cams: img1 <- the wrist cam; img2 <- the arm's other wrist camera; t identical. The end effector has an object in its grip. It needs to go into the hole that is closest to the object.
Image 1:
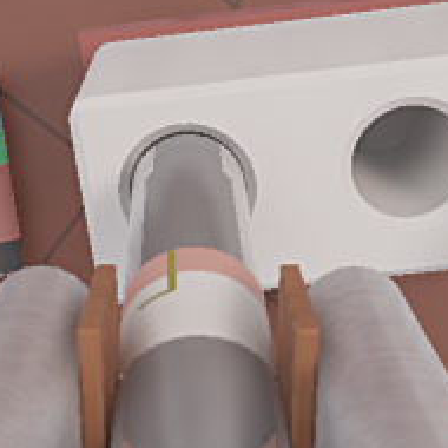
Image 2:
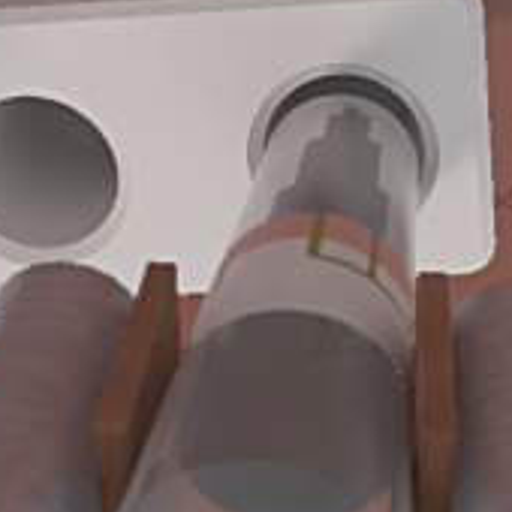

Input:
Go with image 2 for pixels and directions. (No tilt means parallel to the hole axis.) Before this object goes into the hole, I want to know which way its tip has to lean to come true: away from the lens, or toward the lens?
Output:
Toward the lens
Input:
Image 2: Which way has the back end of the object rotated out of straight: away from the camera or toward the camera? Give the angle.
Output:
Toward the camera, 2.6°
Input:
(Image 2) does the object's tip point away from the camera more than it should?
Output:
yes
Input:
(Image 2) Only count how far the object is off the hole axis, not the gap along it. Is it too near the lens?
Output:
No
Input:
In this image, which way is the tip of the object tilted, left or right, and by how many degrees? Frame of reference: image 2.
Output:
Right, 1.6 degrees
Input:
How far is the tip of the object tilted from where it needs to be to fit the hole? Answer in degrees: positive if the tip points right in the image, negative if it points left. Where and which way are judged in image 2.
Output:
+1.6°
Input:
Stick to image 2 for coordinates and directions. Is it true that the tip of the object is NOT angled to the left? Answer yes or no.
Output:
yes
